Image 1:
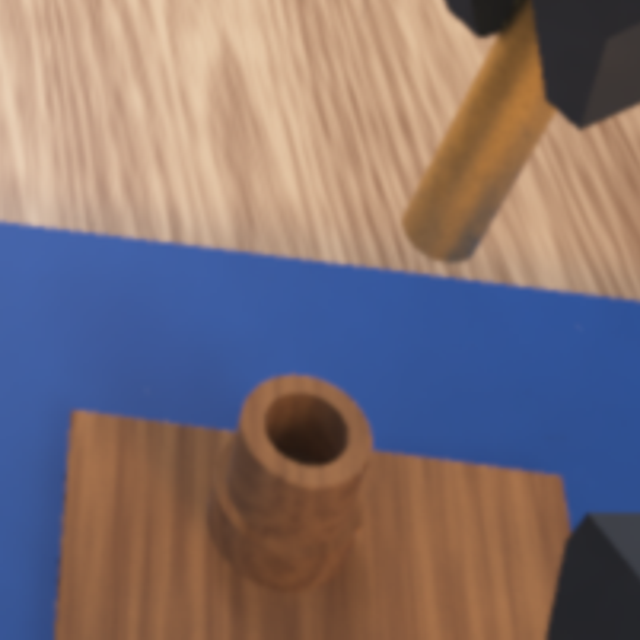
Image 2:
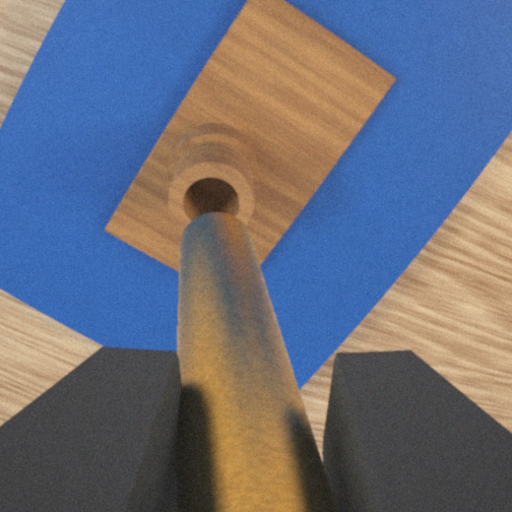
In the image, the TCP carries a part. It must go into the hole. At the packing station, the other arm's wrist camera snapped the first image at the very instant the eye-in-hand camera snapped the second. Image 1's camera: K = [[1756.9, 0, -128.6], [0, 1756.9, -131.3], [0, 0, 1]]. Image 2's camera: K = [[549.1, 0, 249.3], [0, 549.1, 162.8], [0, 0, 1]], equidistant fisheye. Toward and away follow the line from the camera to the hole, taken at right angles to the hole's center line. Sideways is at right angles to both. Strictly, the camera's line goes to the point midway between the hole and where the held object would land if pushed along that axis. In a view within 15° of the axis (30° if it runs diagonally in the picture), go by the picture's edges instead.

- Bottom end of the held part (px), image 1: (439, 232)
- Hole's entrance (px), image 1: (306, 428)
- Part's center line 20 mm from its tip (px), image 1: (486, 147)
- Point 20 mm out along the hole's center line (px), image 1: (326, 358)
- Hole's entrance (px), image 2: (211, 203)
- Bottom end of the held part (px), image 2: (215, 246)
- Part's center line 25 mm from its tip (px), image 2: (226, 323)
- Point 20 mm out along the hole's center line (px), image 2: (208, 240)
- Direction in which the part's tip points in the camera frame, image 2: [-0.11, -0.23, 0.97]
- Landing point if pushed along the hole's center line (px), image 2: (220, 153)
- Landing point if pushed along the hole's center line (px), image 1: (379, 412)
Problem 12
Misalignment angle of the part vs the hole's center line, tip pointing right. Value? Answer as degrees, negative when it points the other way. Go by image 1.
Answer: -7.2
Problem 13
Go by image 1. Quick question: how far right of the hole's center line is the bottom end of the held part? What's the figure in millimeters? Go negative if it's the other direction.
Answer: 10.5
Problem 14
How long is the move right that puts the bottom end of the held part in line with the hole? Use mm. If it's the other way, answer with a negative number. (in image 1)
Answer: -10.5
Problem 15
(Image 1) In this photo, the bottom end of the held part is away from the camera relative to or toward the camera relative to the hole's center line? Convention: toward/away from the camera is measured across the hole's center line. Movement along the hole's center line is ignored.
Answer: Away
